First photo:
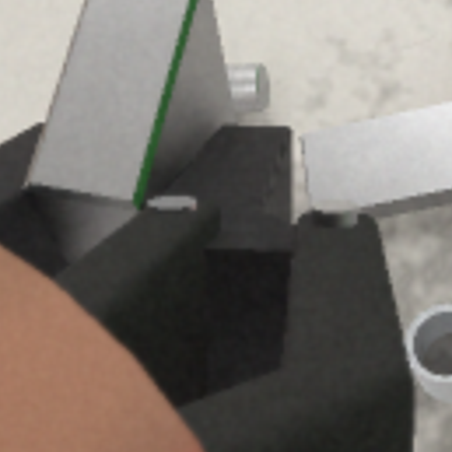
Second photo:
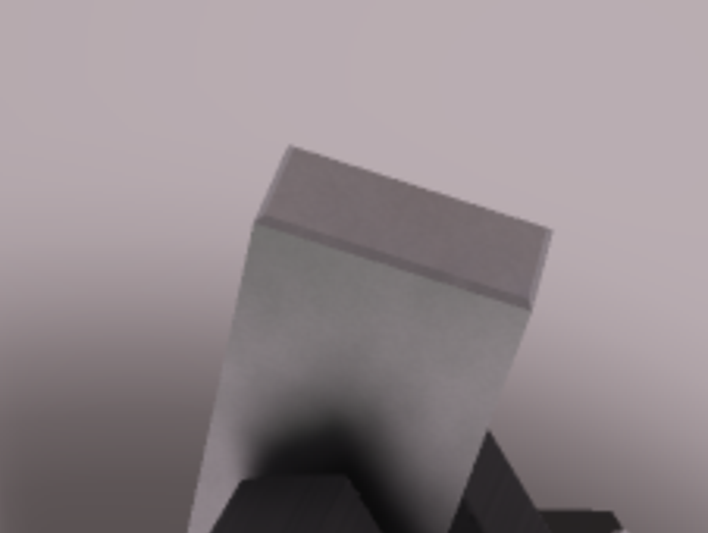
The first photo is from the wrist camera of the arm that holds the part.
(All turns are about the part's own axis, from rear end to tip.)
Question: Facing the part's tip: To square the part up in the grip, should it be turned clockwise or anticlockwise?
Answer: Clockwise

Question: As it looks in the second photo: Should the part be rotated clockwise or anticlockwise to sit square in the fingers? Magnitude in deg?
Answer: Clockwise, 8°

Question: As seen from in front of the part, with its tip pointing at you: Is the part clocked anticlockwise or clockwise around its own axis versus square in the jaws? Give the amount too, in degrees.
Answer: Anticlockwise, 8°
